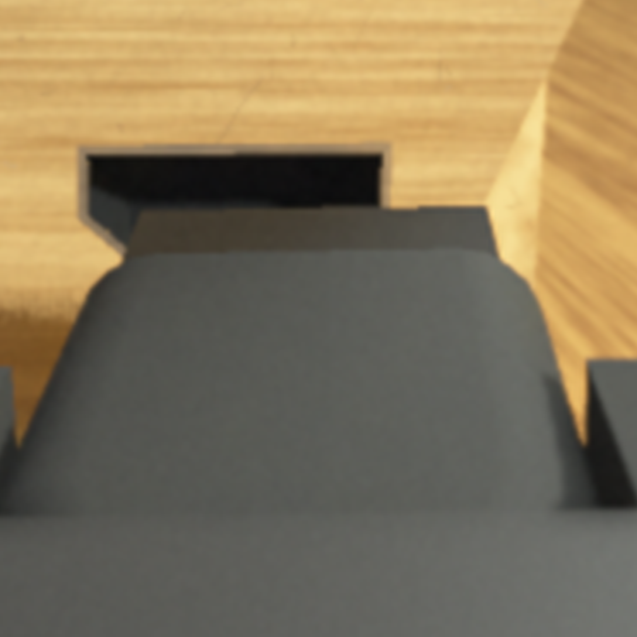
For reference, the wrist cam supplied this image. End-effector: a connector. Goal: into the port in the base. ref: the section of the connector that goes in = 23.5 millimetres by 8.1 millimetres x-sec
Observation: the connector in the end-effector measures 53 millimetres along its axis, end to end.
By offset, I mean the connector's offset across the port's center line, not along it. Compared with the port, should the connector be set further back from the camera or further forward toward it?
Further back

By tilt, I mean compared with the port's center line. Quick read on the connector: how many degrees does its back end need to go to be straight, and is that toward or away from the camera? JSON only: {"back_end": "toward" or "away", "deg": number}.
{"back_end": "away", "deg": 4}

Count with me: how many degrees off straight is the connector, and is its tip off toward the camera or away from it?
4 degrees, away from the camera.

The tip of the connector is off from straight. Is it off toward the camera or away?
away

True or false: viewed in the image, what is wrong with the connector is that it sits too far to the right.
True

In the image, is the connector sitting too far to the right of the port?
Yes

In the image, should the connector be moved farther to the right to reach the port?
No

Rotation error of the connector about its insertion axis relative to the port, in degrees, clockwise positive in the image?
-3

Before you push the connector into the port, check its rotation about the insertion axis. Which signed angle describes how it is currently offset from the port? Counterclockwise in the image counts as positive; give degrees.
+3°

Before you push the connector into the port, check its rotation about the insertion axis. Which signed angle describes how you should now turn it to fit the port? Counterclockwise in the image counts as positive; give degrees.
-3°

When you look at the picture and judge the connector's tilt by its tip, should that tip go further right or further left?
The tip should go further left.

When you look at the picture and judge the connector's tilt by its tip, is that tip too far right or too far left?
The tip is too far right.
